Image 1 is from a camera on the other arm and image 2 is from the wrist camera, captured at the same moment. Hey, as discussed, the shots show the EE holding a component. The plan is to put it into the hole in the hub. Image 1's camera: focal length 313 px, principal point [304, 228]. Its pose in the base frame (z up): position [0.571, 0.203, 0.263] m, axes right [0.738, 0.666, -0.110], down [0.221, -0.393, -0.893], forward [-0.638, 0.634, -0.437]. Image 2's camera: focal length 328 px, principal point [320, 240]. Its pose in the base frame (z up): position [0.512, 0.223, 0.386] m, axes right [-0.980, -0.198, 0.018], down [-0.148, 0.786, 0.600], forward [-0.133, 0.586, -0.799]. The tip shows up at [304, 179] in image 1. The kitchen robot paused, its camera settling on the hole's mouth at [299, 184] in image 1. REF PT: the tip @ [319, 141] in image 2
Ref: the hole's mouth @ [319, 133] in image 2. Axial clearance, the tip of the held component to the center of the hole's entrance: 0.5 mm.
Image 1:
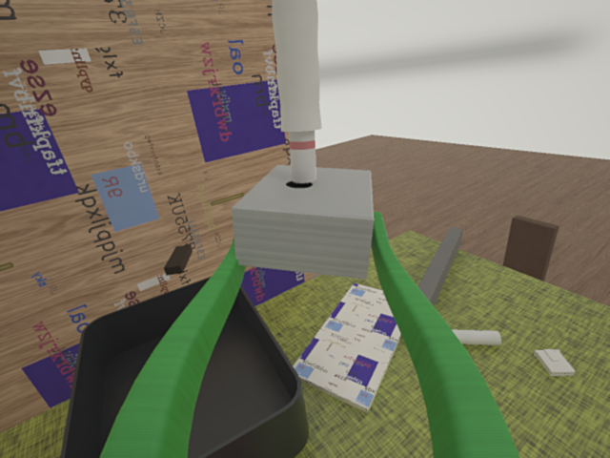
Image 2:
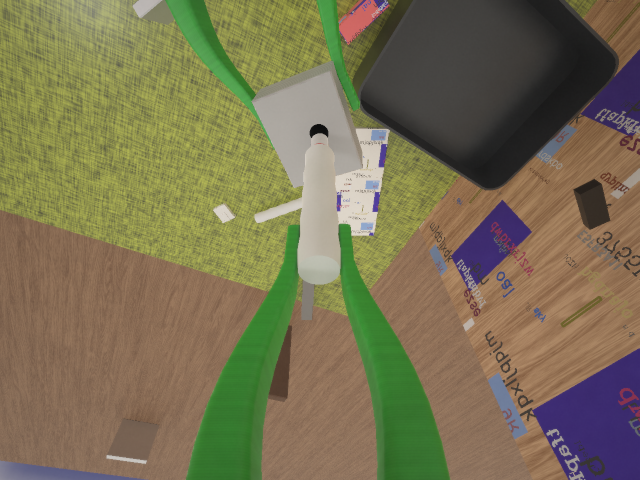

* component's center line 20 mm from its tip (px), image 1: [300, 118]
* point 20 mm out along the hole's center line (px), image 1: [299, 121]
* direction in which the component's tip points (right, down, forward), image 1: [0.05, 0.92, 0.39]
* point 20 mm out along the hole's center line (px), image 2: [314, 152]
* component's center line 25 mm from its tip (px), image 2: [319, 167]
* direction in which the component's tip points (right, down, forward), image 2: [0.00, -0.66, 0.75]
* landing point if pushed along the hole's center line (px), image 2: [319, 141]
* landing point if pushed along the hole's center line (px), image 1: [304, 181]
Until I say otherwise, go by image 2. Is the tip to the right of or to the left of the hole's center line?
right
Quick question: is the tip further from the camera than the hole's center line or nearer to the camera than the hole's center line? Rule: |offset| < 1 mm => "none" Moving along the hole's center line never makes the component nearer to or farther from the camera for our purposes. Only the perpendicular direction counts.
further
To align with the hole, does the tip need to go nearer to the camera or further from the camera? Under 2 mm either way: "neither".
nearer
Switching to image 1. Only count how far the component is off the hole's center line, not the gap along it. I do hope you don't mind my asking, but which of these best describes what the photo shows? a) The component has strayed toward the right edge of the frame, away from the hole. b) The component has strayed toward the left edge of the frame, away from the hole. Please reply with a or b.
a
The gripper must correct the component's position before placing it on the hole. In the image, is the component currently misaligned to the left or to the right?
To the right
